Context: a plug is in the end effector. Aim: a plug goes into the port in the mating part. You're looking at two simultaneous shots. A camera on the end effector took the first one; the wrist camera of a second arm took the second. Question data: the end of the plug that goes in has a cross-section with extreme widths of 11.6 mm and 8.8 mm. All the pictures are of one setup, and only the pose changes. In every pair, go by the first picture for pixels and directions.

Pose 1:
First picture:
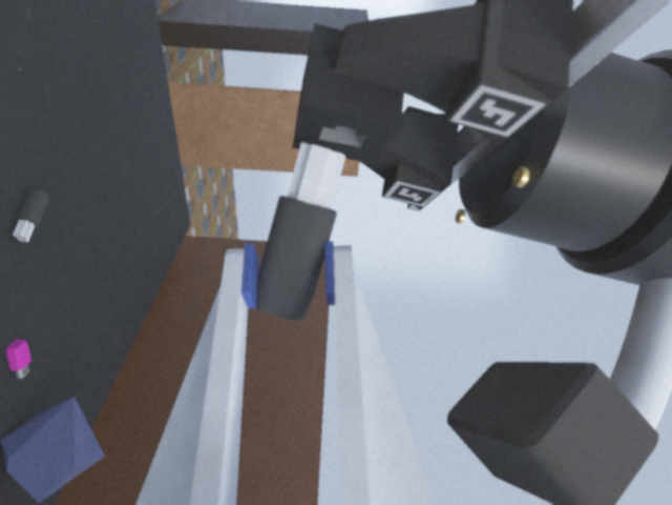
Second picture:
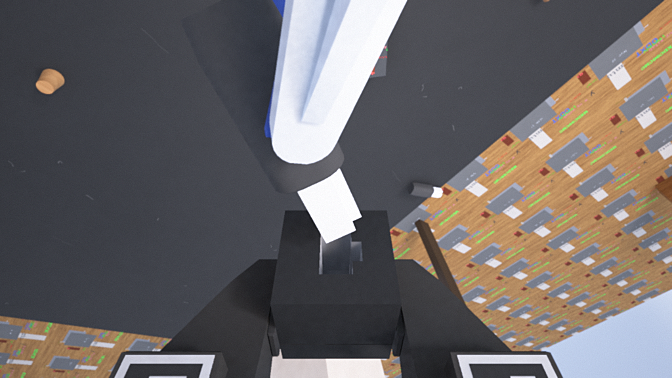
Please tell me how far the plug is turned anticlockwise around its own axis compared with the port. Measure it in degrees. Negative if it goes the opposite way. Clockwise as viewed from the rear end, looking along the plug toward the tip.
13

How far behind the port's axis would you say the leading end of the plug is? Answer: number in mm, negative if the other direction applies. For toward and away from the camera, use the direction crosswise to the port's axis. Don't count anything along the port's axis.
-0.6
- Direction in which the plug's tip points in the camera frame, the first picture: [0.28, -0.95, -0.11]

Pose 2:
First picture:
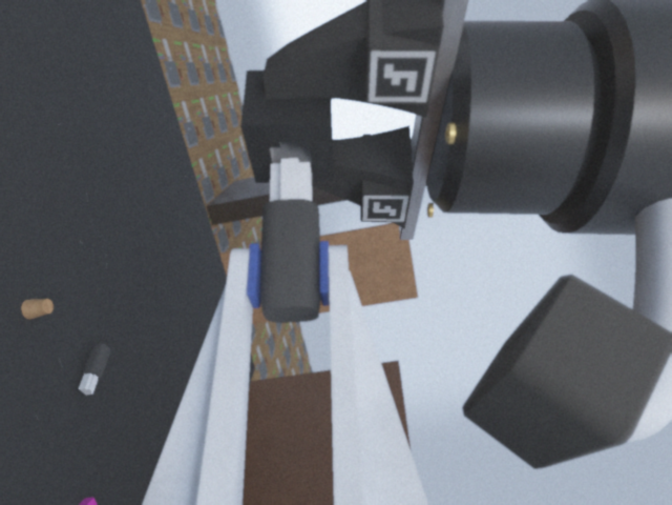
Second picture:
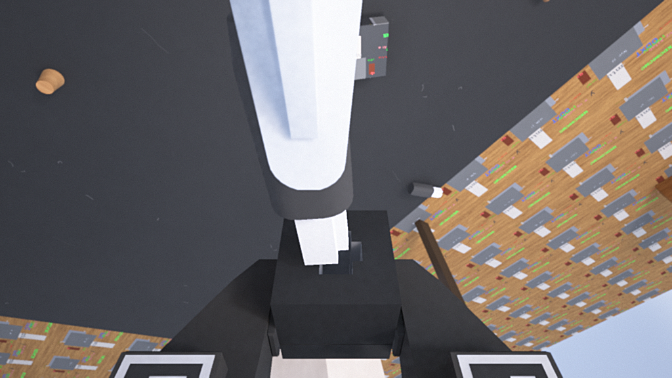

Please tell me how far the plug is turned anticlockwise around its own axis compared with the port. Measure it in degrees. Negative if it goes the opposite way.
0

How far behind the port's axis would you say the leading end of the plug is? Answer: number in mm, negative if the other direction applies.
2.9
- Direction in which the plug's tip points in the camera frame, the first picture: [-0.04, -0.90, 0.43]

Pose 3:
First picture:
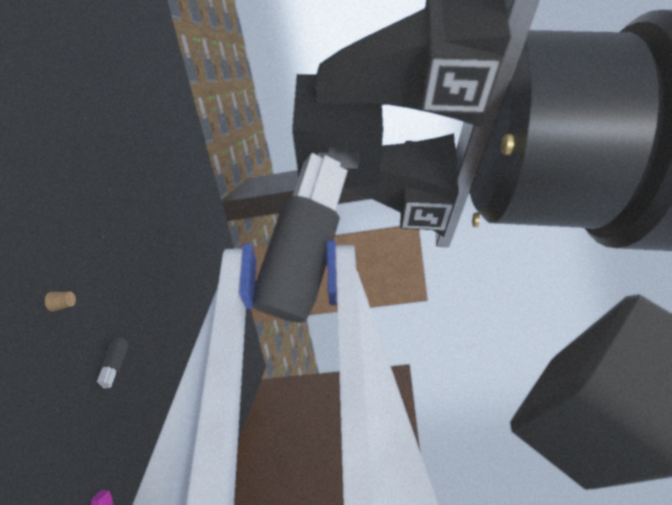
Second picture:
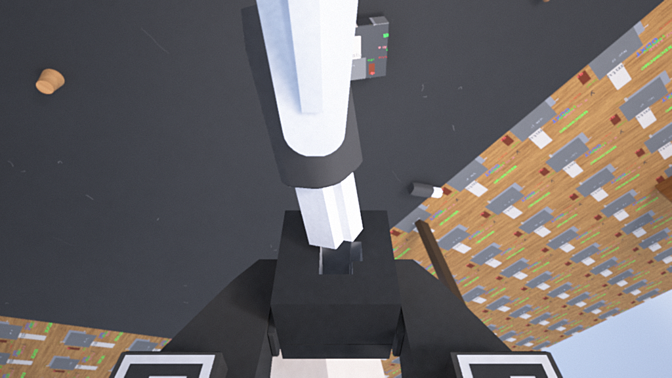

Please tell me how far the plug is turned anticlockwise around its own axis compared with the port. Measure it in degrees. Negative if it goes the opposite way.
-28

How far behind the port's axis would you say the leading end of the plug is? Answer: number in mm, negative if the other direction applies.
0.2
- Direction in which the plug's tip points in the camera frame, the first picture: [0.26, -0.91, 0.32]
